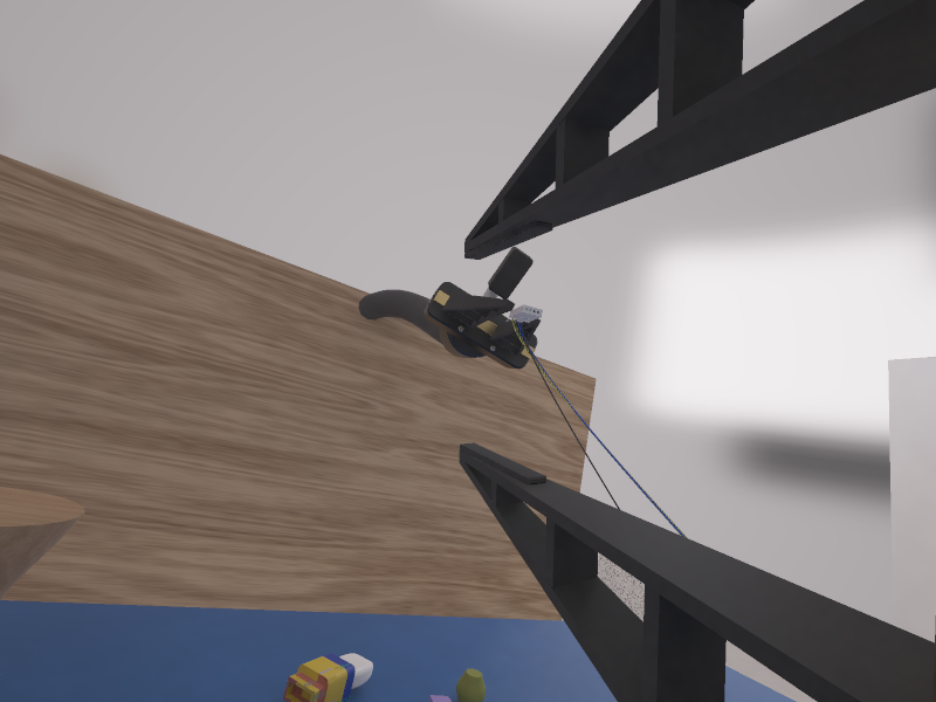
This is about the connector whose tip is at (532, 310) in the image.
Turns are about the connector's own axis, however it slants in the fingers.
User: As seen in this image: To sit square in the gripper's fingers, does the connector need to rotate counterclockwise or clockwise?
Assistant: Clockwise
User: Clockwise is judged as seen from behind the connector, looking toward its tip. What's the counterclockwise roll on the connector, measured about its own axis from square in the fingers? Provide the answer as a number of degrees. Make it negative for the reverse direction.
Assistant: -16
